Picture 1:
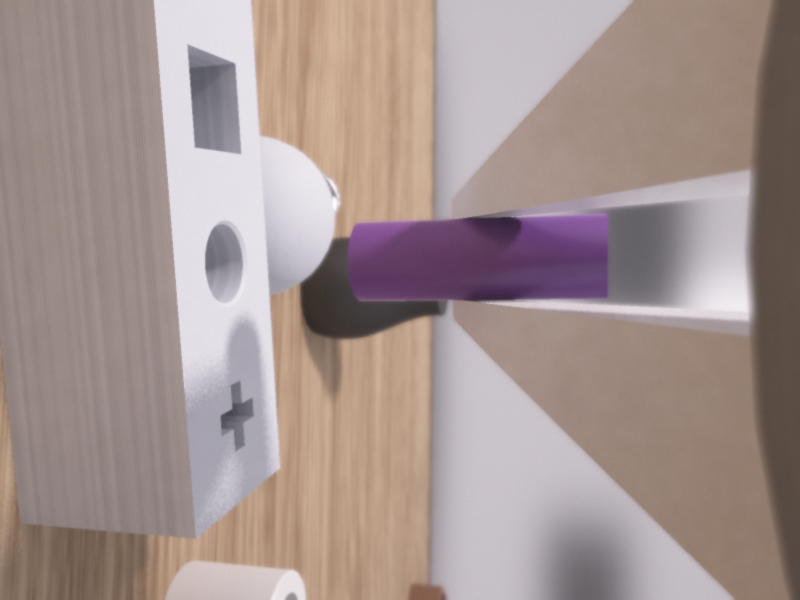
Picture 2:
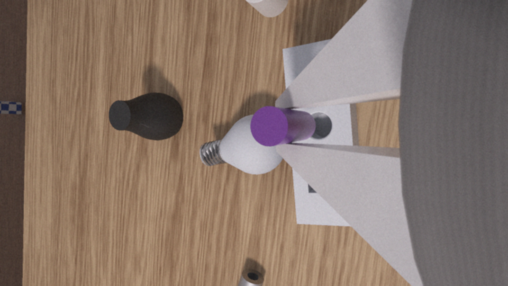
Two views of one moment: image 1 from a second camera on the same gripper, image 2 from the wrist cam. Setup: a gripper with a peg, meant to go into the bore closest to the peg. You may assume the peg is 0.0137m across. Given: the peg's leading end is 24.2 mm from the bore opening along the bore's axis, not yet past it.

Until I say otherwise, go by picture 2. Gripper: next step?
Shift the peg 2.9 mm to the right. Then push it straight in.
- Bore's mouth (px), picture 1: (227, 263)
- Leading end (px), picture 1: (360, 261)
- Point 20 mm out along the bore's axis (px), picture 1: (332, 261)
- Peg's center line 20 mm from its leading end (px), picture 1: (474, 259)
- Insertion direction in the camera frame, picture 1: [-0.97, 0.01, 0.26]
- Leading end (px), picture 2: (301, 125)
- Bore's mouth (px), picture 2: (318, 125)
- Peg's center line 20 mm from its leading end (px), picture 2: (287, 126)
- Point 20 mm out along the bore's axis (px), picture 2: (309, 125)
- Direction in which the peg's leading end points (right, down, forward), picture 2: [0.41, -0.06, 0.91]
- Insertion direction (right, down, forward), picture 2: [0.41, -0.06, 0.91]
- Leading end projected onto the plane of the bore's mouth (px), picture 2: (312, 125)
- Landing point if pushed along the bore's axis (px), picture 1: (235, 264)
